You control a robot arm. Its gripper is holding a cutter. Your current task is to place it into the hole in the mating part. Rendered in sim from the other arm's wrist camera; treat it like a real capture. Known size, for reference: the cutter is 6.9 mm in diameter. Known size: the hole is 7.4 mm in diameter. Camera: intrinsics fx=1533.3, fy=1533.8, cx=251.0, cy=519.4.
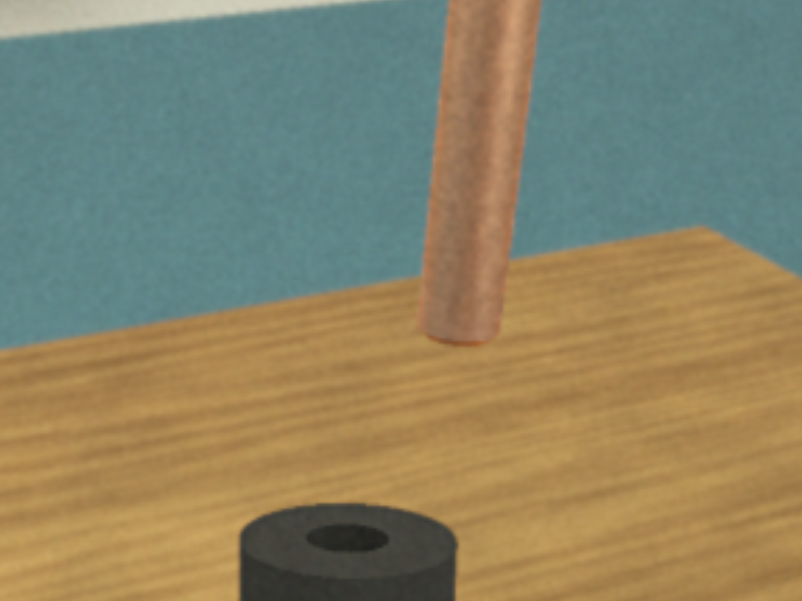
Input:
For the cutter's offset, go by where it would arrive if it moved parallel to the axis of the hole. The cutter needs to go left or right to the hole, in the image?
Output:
Left

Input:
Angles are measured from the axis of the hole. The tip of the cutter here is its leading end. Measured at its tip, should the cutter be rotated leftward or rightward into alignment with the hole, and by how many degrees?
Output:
Rightward, 3.3°

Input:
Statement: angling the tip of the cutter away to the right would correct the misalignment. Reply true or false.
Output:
true

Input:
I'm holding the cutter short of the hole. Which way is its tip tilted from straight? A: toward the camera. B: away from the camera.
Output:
B

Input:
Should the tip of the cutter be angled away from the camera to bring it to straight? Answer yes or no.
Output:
no
